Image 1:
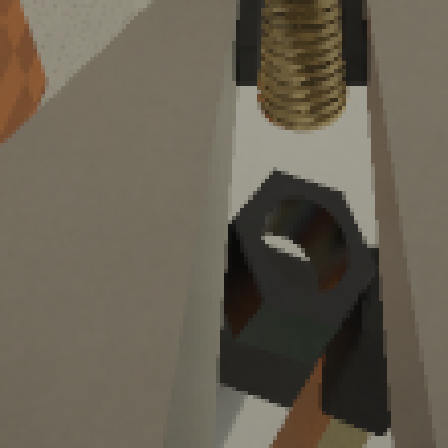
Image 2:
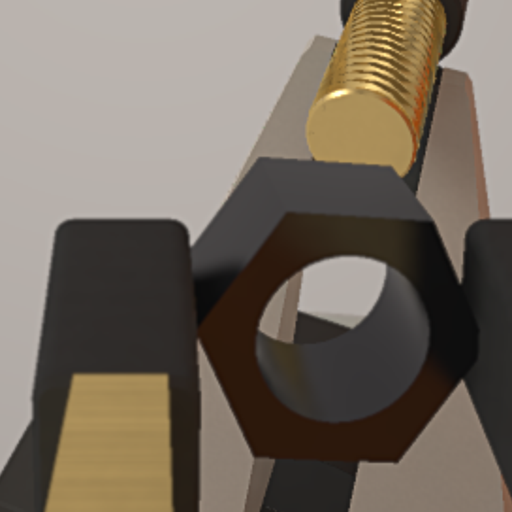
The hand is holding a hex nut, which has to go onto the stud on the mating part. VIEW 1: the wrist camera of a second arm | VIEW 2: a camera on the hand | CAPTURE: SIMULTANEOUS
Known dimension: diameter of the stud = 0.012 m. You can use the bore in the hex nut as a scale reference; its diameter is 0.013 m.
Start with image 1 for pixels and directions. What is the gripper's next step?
Swing the hex nut's back end 24° right and 14° toward the camera, pivoting on its leading end. Move the hex nut 3 mm toward the camera. Then guide it straight on.
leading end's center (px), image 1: [306, 243]
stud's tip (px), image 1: [302, 101]
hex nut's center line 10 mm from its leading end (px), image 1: [278, 280]
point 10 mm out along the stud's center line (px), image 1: [303, 165]
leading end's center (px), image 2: [309, 270]
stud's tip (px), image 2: [359, 140]
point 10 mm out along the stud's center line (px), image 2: [342, 195]
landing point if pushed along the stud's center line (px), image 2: [361, 115]
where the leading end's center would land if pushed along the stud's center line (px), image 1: [305, 86]
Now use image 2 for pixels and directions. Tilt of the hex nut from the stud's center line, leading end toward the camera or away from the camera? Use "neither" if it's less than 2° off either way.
away
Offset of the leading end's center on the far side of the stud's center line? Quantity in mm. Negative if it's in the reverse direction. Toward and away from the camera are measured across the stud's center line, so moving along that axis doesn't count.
-3
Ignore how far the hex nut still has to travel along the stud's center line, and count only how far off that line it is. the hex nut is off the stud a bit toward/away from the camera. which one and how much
toward, 3 mm
